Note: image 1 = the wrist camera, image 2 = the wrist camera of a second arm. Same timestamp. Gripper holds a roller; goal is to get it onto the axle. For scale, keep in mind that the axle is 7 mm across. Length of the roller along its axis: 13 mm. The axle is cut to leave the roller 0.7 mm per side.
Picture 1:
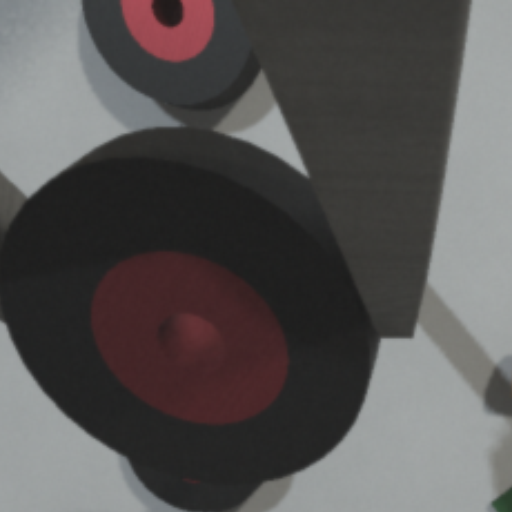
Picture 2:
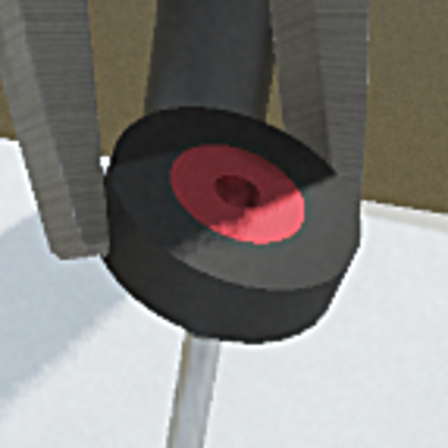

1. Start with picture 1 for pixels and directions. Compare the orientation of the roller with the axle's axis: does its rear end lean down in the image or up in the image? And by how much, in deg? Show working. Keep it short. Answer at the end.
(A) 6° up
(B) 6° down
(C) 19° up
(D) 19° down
Leading end at (221, 298)
10 mm back along its center line: (200, 331)
If it were straight, that would be at (194, 306)
The difference has a component of 26.6 px down in the image
At about 8.34 px/mm, that's 26.6 / 8.34 = 3.2 mm
Its rear end leans asin(3.2 / 10) = 19° that way, so its leading end points up in the image
Answer: D

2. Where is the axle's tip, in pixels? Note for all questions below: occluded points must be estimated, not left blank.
(257, 299)

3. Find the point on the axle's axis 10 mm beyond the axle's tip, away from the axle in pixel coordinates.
(236, 305)

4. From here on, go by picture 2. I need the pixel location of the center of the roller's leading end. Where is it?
(213, 248)

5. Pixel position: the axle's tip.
(204, 330)

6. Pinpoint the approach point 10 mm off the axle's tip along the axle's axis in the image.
(212, 279)

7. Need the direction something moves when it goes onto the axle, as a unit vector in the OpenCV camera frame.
[-0.14, 0.95, 0.28]

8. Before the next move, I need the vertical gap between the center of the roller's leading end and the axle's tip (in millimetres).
15.3 mm

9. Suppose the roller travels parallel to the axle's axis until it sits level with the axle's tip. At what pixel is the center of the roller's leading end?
(200, 326)

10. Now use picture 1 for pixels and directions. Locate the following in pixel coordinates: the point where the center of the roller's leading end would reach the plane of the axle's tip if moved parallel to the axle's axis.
(256, 290)
